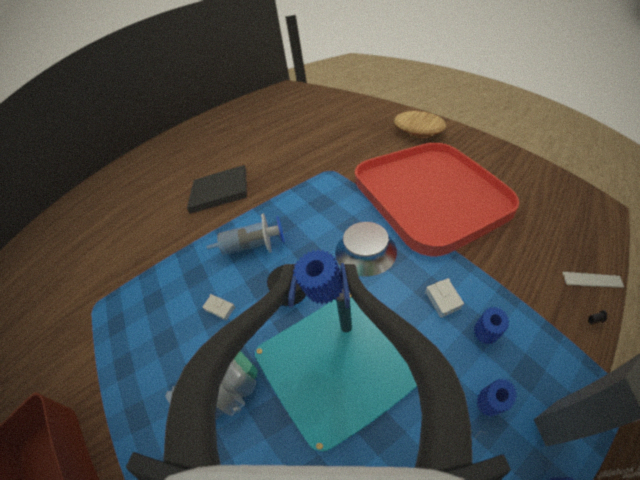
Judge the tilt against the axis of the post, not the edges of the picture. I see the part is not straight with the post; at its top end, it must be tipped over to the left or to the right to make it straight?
It must be tipped to the right.
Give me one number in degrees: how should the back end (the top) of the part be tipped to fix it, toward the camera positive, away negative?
-5°
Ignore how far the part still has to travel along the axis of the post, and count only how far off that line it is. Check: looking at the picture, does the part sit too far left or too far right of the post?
Too far left
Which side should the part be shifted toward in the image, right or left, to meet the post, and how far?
Right, 9.5 mm
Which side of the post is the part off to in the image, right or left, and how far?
Left, 9.5 mm
